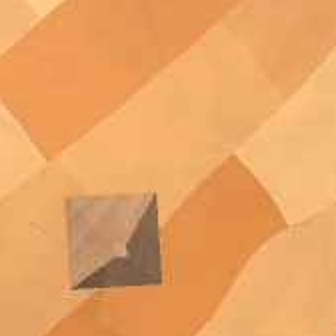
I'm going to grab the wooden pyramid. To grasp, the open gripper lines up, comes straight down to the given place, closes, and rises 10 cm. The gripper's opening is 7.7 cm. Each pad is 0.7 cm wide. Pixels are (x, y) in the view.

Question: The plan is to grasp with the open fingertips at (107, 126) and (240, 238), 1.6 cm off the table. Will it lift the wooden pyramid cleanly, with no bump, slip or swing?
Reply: No
